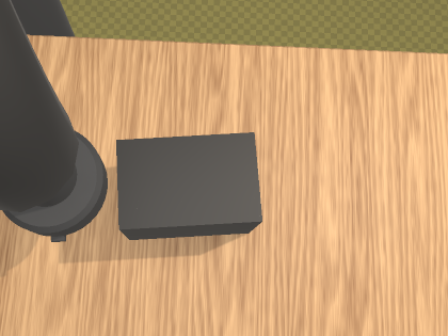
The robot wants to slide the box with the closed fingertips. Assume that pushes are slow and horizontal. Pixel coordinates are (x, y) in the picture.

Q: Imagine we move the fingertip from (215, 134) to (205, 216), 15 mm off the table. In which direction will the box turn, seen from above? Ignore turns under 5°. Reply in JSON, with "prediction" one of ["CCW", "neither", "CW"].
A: {"prediction": "CW"}
